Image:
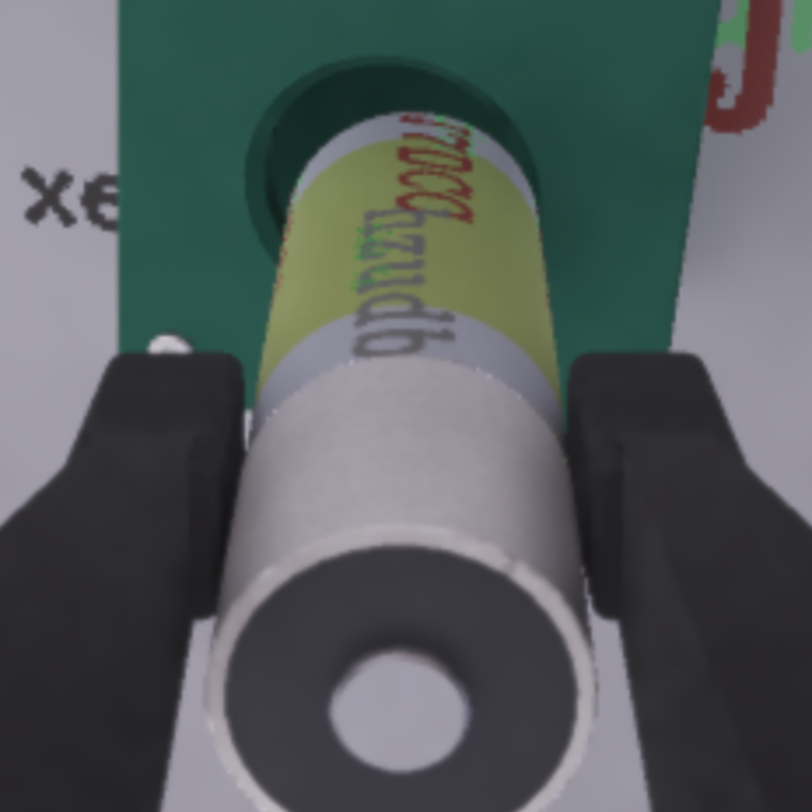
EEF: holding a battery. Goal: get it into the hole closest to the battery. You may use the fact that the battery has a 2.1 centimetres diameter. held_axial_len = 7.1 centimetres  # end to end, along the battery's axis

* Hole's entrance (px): [391, 195]
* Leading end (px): [413, 231]
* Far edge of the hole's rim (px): [348, 302]
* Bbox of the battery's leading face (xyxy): [287, 111, 538, 345]
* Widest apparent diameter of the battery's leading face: 251 px
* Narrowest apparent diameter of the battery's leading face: 233 px
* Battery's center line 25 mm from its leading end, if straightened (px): [353, 385]
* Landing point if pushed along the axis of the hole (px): [420, 211]
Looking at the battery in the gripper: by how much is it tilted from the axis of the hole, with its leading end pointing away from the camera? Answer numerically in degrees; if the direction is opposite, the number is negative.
9
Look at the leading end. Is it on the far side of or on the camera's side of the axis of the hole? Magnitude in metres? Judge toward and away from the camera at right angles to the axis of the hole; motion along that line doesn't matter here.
0.0003 m to the far side
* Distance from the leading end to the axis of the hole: 0.0029 m
